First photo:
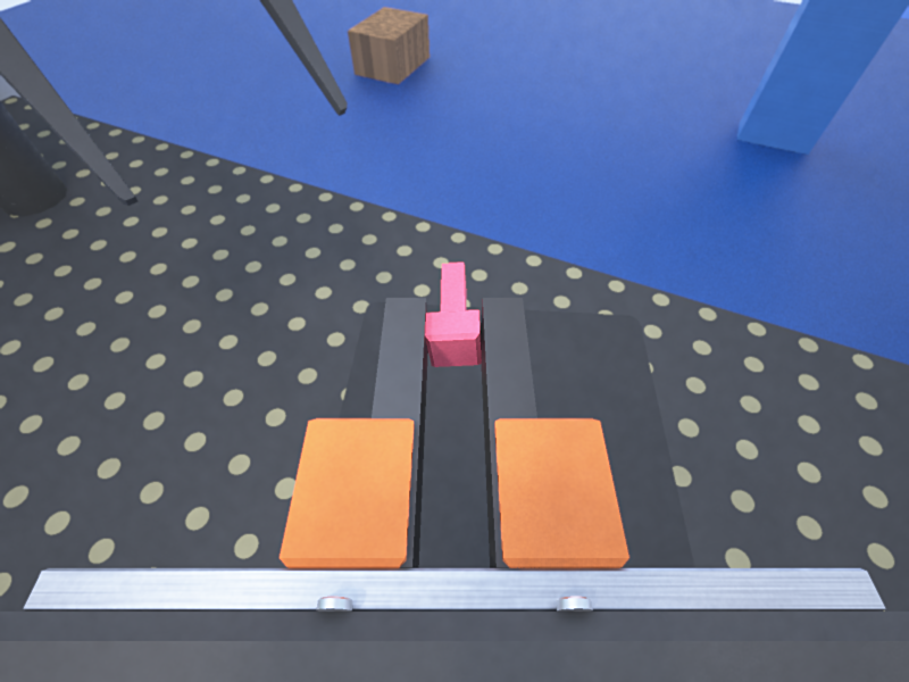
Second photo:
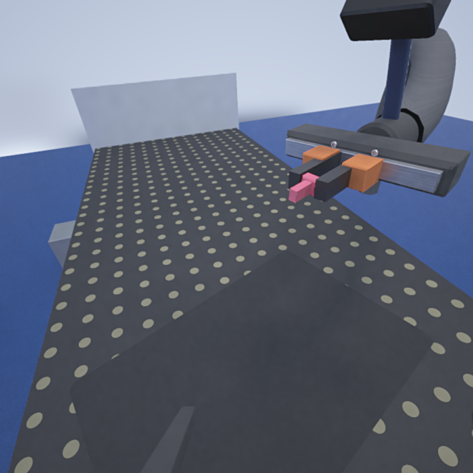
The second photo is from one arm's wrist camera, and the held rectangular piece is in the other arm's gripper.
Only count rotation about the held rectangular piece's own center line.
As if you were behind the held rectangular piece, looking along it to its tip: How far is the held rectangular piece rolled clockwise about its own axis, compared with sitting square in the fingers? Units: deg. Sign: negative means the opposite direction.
-5
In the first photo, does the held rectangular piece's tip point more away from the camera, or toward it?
away
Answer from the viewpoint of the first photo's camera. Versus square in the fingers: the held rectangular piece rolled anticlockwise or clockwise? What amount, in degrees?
anticlockwise, 5°
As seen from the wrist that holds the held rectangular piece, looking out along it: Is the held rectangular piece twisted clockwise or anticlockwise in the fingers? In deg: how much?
anticlockwise, 5°
